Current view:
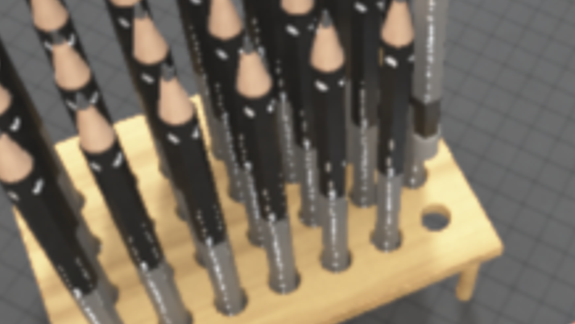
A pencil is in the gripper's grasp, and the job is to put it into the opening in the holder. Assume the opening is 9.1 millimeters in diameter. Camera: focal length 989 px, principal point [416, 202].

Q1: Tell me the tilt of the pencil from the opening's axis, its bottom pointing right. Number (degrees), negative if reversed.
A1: +1
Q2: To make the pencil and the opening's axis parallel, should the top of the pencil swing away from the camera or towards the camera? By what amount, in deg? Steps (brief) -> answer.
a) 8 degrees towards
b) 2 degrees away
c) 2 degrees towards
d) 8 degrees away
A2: If it were straight, the pencil would be seen about 32° from end-on
It's seen about 24° from end-on
Its top leans 32 - 24 = 8° towards the camera, so its bottom points away from the camera
Answer: d
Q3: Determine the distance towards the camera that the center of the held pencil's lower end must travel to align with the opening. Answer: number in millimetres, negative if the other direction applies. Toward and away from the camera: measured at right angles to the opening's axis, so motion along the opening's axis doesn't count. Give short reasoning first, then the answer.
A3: Bottom at [424, 149], opening at [435, 217]
Gap along the axis ≈ 26.6 mm
Pushed straight in, it lands at [419, 199]
Its miss has a component of 15.8 px away from the camera
Scale that way ≈ 3.08 px/mm
Offset = 15.8 / 3.08 = 5.1 mm
Answer: +5.1
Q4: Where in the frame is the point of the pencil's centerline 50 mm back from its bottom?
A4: [429, 55]
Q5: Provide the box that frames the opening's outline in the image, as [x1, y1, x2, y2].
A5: [419, 203, 451, 231]
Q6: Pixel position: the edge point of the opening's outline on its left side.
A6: [419, 215]
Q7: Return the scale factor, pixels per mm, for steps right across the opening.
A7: 3.5
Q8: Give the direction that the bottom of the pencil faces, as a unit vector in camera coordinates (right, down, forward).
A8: [-0.01, 0.36, 0.93]
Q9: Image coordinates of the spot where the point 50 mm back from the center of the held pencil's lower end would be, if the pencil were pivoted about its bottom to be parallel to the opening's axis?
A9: [438, 28]
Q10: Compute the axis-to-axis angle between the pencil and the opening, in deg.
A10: 8 degrees
